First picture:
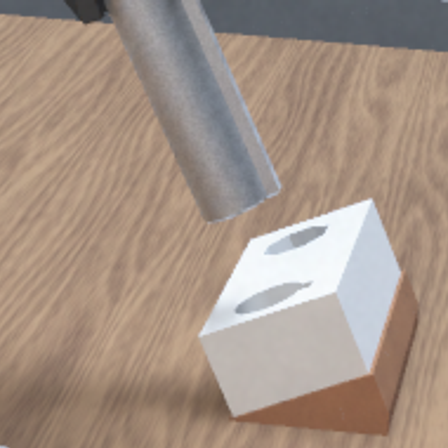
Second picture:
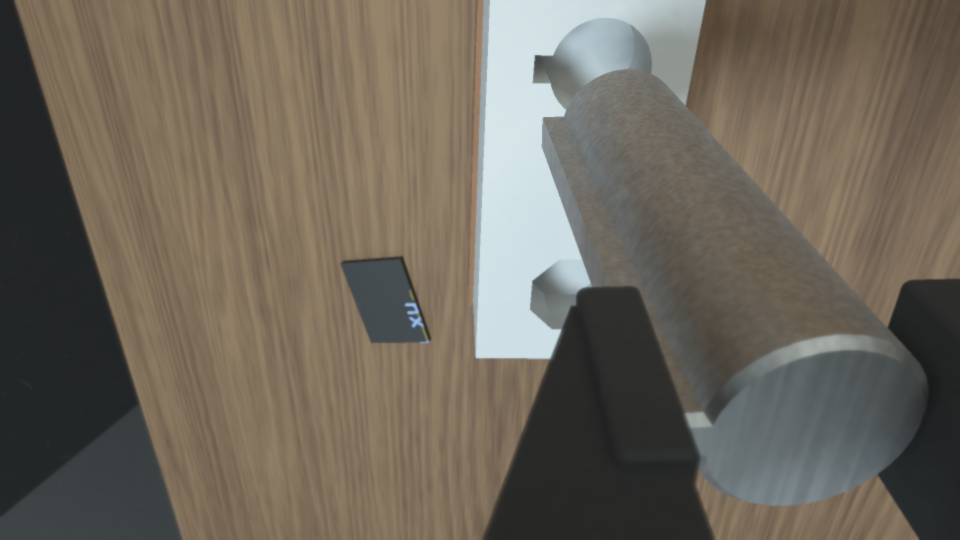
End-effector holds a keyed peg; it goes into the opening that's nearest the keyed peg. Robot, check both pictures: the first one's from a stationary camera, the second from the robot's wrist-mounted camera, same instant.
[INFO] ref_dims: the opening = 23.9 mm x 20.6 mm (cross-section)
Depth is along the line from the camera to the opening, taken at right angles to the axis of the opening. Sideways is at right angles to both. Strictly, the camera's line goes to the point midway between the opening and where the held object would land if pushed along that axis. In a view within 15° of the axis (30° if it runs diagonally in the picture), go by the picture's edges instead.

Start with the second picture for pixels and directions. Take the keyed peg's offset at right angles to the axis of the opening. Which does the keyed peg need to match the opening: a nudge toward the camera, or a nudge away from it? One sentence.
It needs a nudge toward the camera.
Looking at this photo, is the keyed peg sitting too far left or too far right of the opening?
It's sitting too far left.
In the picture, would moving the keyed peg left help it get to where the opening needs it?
No
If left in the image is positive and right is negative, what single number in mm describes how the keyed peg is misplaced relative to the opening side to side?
+2.3 mm
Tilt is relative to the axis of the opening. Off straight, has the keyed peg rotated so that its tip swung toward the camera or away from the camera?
Toward the camera
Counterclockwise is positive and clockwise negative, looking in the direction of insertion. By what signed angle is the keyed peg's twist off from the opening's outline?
+3°
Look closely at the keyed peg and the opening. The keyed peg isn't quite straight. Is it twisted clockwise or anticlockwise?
anticlockwise
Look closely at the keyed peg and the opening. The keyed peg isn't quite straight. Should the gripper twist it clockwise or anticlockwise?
clockwise
